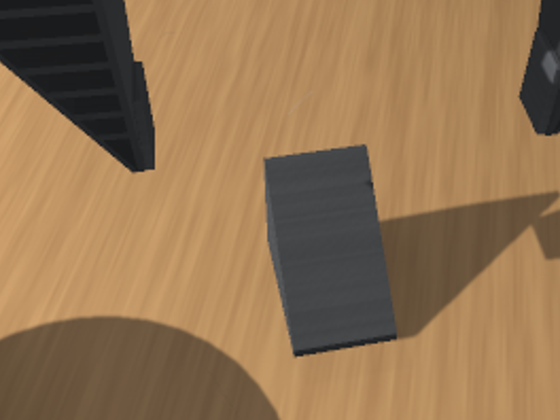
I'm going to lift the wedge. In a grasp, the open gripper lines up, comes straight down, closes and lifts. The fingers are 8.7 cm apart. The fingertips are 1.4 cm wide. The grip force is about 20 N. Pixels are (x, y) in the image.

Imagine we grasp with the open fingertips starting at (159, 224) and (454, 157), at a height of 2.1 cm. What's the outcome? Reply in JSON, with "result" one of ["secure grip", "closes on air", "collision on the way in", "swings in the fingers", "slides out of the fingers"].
{"result": "secure grip"}
